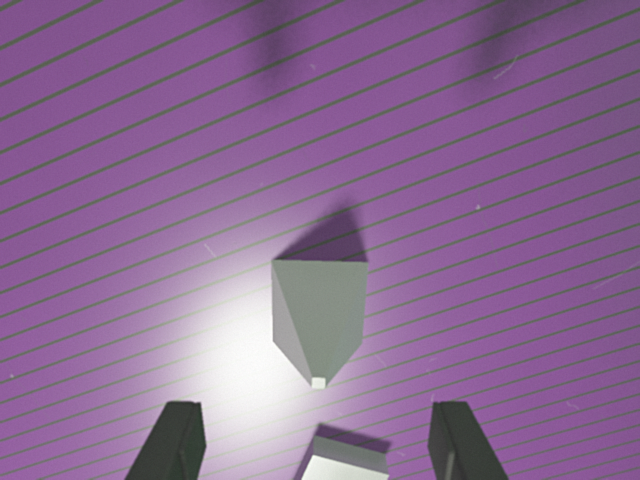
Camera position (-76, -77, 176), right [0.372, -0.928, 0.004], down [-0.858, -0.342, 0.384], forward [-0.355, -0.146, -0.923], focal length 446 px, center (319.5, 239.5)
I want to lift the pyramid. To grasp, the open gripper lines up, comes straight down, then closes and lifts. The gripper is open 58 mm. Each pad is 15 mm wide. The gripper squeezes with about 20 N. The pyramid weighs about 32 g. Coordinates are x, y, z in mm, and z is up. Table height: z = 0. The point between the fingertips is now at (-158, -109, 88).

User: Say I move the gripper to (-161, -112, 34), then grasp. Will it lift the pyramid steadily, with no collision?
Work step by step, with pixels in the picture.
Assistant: Open fingertips: (243, 322) and (399, 322)
Their height above the table: 34 mm
Way in: clear.
The fingers overlap it by 12 mm from their tips.
Width at the pads: 16 mm
Once gripped, the pads press on it about 20° from head-on.
Weight: about 32 g
Center of mass: (318, 321), 7 mm horizontally from the middle of where it's gripped
The pads can hold that.
Answer: Yes.

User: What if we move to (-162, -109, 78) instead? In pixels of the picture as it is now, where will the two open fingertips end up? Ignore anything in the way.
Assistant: (208, 409) and (415, 409)

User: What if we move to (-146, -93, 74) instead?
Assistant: (171, 334) and (384, 334)

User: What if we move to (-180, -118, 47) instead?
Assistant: (237, 386) and (397, 387)

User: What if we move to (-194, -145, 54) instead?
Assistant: (292, 450) and (449, 450)

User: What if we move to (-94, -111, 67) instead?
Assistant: (303, 180) and (534, 181)

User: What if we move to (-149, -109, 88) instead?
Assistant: (214, 398) and (446, 398)
